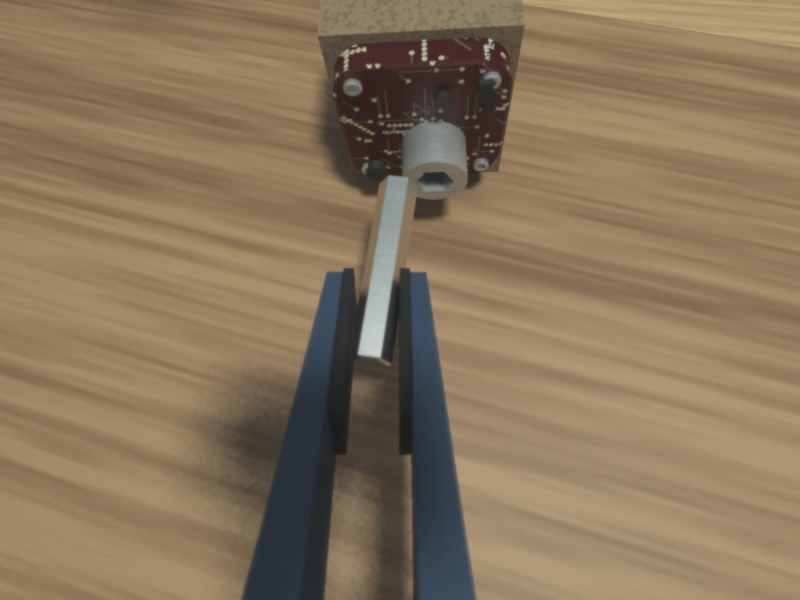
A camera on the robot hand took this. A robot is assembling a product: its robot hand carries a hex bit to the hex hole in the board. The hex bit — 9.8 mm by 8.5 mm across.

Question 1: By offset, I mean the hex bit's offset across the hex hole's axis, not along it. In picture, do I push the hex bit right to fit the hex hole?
Yes
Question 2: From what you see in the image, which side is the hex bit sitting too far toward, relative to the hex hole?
The left
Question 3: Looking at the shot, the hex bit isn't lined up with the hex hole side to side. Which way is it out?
Left
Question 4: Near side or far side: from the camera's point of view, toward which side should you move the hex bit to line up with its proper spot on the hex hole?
Far side
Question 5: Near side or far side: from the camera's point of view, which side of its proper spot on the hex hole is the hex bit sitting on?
Near side
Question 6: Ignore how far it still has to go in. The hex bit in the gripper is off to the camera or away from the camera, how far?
To the camera, 6.8 mm.
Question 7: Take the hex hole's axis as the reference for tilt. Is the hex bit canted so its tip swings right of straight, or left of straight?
Right
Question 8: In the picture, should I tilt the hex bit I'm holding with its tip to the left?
Yes
